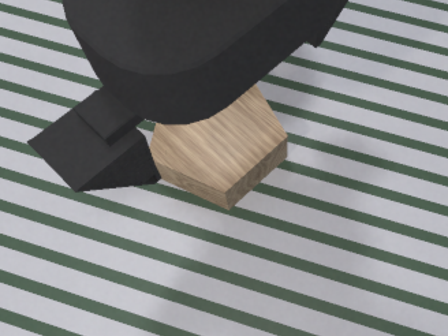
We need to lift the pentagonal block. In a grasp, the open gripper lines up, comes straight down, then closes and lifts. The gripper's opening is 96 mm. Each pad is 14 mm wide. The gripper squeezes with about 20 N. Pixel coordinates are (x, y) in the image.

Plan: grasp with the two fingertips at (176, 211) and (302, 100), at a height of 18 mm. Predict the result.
It's held firmly, and lifts cleanly.
